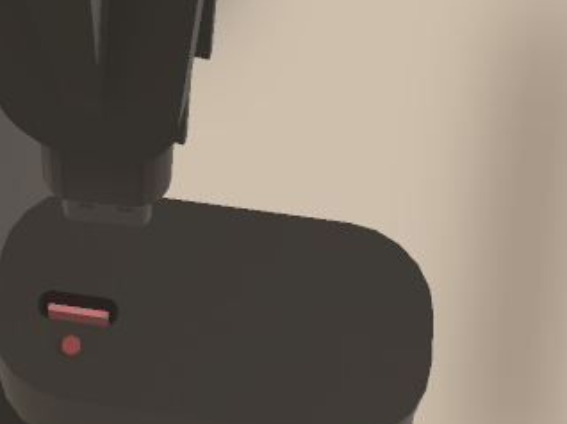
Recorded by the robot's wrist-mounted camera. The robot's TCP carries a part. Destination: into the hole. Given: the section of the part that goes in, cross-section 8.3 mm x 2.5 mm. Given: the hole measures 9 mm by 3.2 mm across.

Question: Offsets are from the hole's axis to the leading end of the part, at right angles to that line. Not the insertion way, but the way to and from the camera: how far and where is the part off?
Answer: 0.9 mm too close to the camera

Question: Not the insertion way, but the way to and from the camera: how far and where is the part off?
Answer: 0.9 mm too close to the camera

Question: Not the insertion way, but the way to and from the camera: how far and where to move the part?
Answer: 0.9 mm farther from the camera

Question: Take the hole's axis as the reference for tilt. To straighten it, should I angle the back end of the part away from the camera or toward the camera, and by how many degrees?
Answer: Toward the camera, 5.0 degrees

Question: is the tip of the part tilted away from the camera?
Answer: no

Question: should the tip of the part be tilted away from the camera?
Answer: yes

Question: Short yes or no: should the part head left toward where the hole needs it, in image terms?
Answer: Yes

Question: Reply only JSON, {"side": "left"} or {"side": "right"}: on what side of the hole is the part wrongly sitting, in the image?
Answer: {"side": "right"}

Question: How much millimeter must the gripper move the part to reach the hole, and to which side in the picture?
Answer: 3.4 mm to the left

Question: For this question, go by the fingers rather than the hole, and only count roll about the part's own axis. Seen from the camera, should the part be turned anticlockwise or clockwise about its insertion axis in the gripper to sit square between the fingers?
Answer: Clockwise

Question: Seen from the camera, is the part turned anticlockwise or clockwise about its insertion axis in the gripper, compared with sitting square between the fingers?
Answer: Anticlockwise

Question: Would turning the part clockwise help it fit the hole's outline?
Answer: Yes.
